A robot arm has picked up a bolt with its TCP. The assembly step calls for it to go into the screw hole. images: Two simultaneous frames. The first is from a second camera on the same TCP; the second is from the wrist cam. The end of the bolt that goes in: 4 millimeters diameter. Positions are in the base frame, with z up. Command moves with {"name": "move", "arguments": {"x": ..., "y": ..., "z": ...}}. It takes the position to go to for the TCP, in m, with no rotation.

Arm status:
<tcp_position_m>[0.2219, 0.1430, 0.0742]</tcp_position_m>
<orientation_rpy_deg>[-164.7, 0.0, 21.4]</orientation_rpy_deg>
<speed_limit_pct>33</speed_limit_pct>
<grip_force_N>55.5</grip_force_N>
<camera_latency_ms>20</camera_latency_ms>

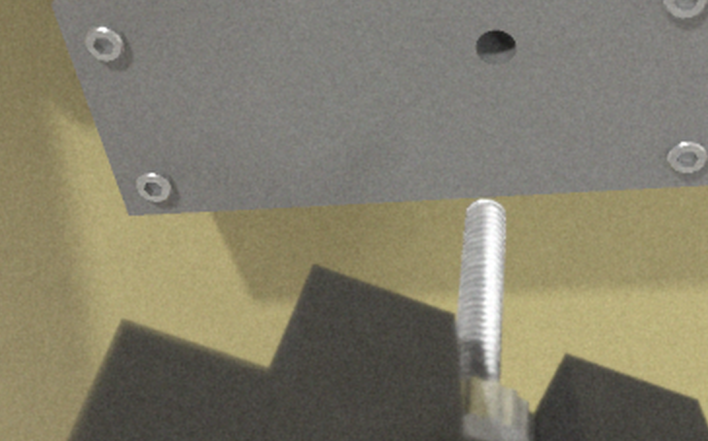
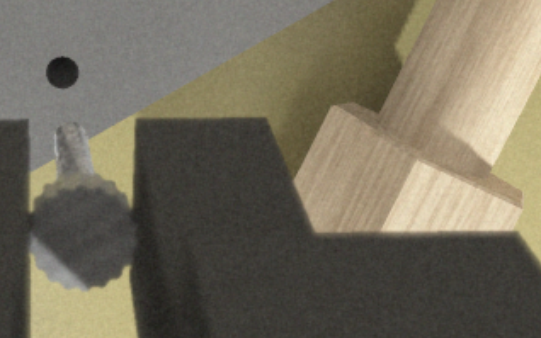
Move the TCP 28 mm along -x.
{"name": "move", "arguments": {"x": 0.1939, "y": 0.1430, "z": 0.0742}}

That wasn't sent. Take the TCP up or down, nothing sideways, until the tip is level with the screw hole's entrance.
{"name": "move", "arguments": {"x": 0.2219, "y": 0.1430, "z": 0.0436}}
